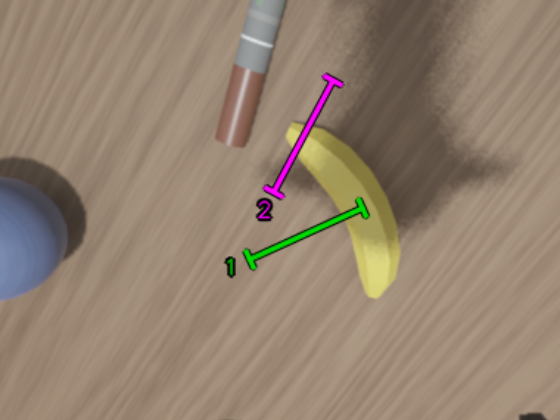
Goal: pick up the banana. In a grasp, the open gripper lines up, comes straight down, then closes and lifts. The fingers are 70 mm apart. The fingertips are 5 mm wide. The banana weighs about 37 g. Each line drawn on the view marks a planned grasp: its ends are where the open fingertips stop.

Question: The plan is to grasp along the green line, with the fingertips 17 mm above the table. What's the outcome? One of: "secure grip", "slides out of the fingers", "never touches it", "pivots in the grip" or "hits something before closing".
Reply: hits something before closing
